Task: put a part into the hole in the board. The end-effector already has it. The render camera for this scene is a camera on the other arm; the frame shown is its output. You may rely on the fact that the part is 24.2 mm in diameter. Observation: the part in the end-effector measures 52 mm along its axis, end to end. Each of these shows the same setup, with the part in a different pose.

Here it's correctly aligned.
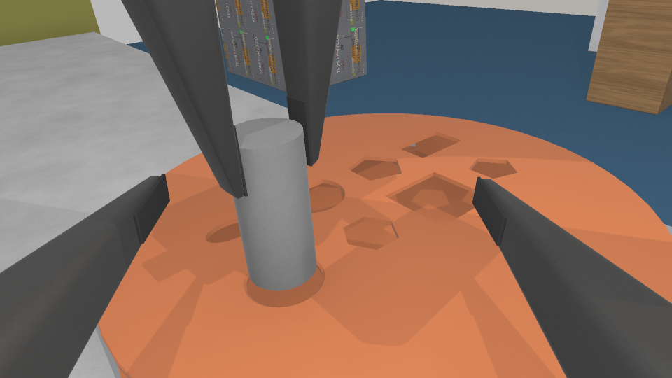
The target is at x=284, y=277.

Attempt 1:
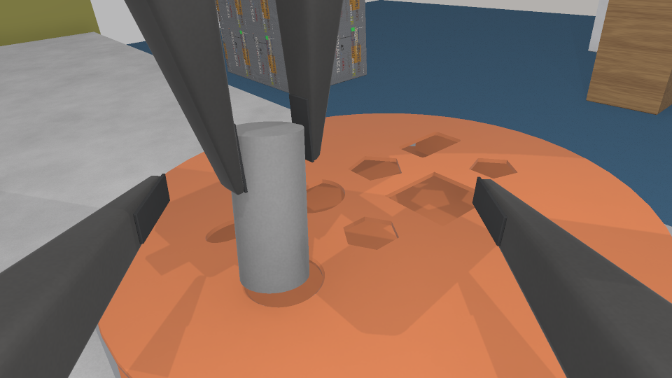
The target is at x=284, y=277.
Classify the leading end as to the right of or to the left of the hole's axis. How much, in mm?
3.1 mm left
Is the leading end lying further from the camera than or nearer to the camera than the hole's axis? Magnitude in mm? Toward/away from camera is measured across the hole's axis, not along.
2.8 mm nearer
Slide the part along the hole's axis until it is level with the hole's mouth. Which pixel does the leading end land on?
x=276, y=284

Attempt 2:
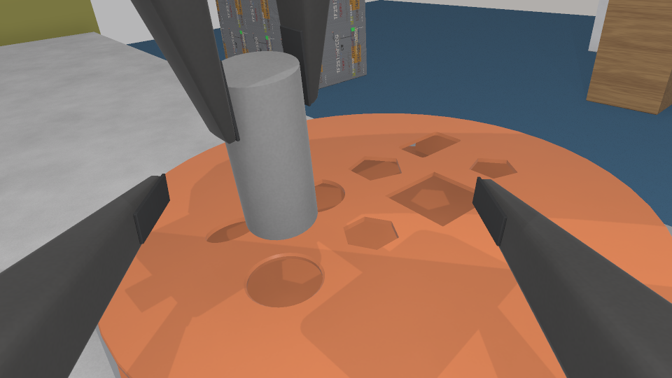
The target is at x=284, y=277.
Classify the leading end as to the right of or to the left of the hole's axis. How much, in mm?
2.2 mm right
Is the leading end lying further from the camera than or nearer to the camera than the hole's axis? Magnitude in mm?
1.4 mm further
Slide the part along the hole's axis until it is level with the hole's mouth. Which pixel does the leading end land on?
x=290, y=274

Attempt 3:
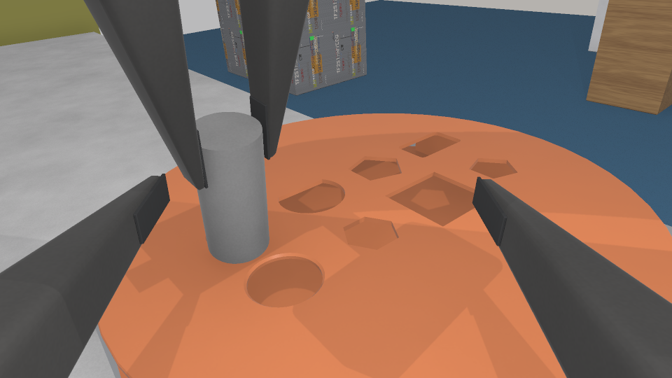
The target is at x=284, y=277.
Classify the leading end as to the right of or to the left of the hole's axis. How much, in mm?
14.3 mm left
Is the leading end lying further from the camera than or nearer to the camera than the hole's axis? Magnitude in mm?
25.2 mm further
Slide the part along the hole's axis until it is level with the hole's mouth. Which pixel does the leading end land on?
x=239, y=245

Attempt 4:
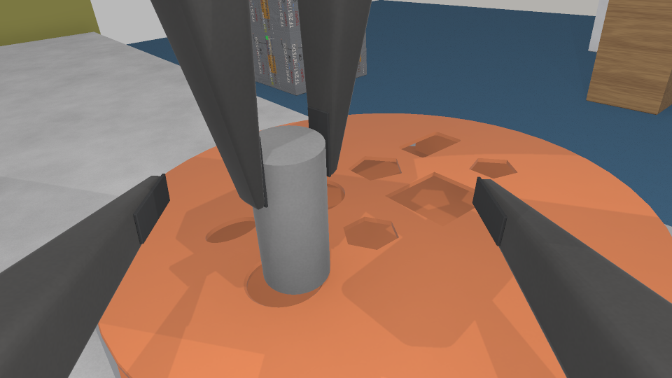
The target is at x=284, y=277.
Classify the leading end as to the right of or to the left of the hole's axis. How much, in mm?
4.8 mm right
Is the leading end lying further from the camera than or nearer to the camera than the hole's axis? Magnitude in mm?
1.1 mm further
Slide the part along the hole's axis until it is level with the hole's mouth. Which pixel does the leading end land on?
x=297, y=273

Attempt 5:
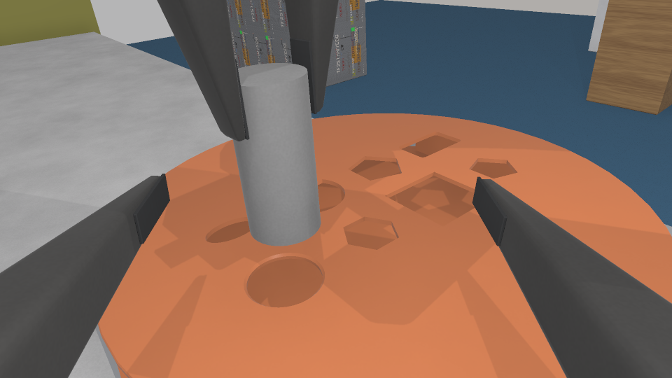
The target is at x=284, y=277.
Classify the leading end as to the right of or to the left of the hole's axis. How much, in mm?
3.0 mm right
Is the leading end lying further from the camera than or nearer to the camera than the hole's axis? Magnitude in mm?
1.5 mm further
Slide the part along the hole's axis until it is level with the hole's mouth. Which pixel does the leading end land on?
x=292, y=274
